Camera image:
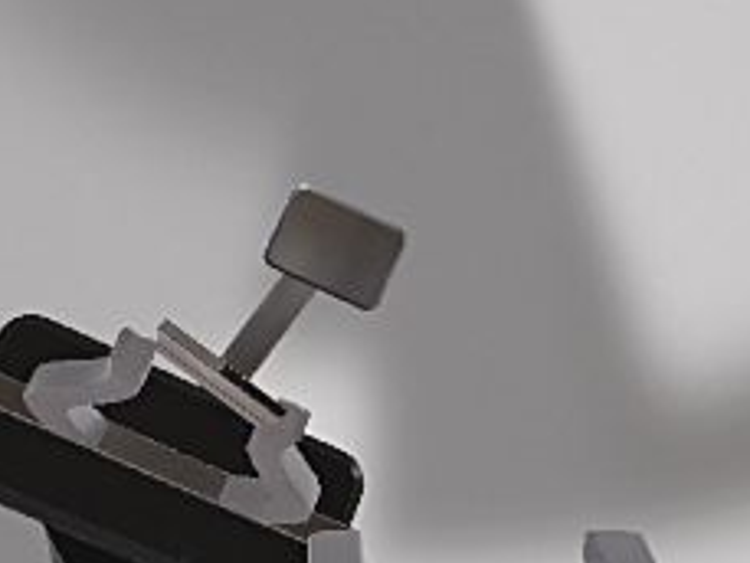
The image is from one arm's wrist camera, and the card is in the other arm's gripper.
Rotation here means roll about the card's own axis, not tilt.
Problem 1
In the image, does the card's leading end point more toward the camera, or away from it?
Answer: toward
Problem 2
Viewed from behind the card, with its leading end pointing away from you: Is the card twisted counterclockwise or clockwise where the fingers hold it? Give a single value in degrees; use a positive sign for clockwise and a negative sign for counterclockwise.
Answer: -13
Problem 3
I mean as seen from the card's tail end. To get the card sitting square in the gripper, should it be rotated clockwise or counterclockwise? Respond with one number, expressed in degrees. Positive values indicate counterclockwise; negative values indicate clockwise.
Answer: -13
